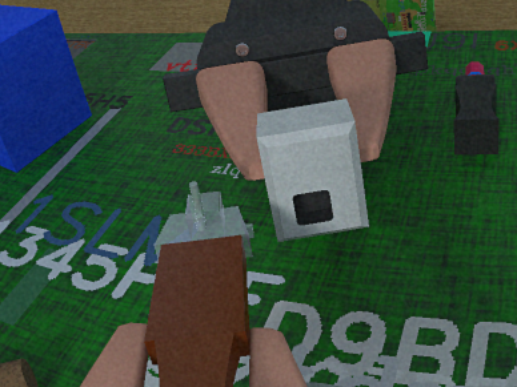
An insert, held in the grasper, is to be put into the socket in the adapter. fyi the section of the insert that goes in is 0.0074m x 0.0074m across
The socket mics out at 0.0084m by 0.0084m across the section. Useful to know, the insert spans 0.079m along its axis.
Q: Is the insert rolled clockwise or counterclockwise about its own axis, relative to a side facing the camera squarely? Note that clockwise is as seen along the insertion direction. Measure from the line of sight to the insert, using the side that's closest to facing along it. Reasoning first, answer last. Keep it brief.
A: Across its tip, its midline runs from (190, 208) to (222, 204)
Square to the camera, that would run from (190, 204) to (223, 207)
So it's rolled about 14° counterclockwise
Answer: counterclockwise

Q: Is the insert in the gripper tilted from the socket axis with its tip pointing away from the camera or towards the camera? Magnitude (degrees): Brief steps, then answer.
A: Tip at (206, 206)
50 mm back along its center line: (197, 361)
If it were straight, that would be at (182, 362)
The difference has a component of 1.7 px towards the camera
At about 4.37 px/mm, that's 1.7 / 4.37 = 0.4 mm
Its back end leans asin(0.4 / 50) = 0° that way
Answer: 0°

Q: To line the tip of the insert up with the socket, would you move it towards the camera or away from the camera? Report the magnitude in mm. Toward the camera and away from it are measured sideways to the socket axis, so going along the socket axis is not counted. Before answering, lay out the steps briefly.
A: Tip at (206, 206), socket at (313, 208)
Gap along the axis ≈ 0.3 mm
Pushed straight in, it lands at (206, 205)
Its miss has a component of 1.2 px towards the camera
Scale that way ≈ 3.78 px/mm
Offset = 1.2 / 3.78 = 0.3 mm
Answer: 0.3 mm away

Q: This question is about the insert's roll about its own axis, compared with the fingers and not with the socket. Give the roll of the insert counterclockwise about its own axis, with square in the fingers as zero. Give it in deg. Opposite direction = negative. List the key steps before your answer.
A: Across its tip, its midline runs from (190, 208) to (222, 204)
Square in the fingers, that would run from (190, 206) to (223, 206)
So it's rolled about 9° counterclockwise
Answer: 9

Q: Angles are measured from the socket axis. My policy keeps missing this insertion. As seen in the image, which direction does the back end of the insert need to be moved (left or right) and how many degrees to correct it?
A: Left, 3 degrees

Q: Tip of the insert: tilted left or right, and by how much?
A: Left by 3°

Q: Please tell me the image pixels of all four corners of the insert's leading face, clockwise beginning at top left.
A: (187, 194), (220, 190), (225, 217), (193, 221)

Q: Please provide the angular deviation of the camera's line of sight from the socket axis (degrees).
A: 31
